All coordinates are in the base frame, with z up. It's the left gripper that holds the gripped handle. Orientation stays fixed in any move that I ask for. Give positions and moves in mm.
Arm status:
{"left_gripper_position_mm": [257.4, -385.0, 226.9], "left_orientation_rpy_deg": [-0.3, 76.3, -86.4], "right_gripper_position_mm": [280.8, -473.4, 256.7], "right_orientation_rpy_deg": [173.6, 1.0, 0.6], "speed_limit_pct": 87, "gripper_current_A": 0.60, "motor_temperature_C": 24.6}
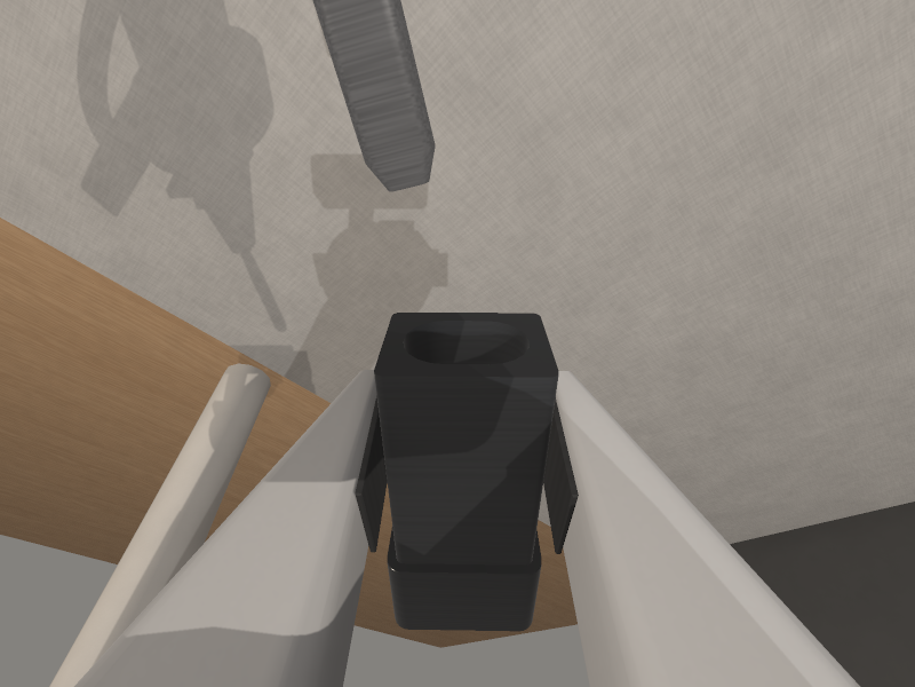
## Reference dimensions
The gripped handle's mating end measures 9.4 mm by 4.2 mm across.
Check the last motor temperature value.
24.6 C
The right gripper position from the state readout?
[280.8, -473.4, 256.7]
